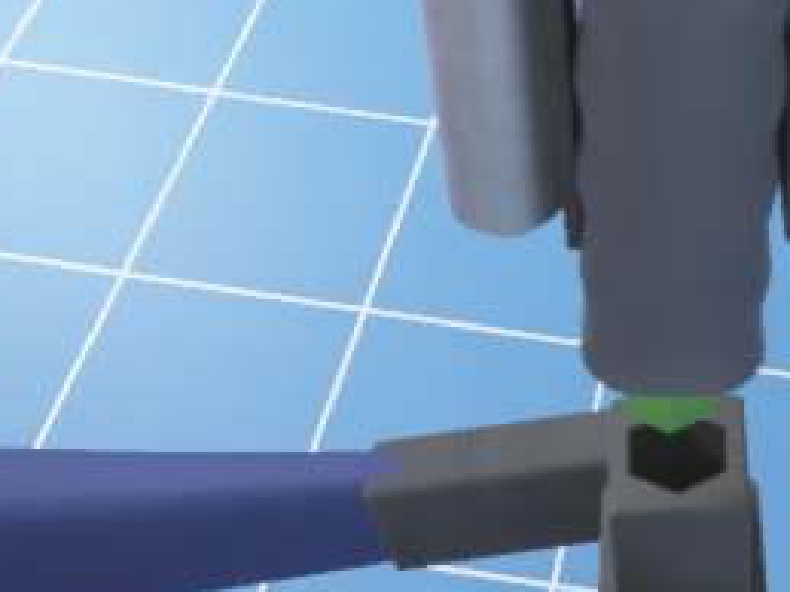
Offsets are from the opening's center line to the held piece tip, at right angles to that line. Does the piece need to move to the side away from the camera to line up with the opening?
Yes
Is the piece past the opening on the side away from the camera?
No
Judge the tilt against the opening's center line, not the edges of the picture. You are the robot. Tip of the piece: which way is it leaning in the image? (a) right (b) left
b
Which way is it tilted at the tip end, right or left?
left
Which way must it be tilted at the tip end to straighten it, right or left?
right
